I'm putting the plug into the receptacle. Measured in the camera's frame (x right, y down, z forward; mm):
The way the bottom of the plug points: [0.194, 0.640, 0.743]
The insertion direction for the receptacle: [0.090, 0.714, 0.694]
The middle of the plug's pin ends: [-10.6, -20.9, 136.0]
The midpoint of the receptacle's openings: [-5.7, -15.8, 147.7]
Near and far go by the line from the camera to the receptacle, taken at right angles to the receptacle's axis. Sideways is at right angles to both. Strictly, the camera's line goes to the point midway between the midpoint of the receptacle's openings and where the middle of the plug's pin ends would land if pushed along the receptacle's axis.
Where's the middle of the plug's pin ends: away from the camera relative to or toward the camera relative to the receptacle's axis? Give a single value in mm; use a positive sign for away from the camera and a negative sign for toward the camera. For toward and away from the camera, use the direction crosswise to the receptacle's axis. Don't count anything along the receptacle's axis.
-4.3

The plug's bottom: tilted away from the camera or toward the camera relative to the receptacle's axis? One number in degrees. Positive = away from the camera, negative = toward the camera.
4

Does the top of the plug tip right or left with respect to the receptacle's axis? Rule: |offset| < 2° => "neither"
Left

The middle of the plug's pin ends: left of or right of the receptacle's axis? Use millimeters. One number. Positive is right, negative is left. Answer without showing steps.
-4.5
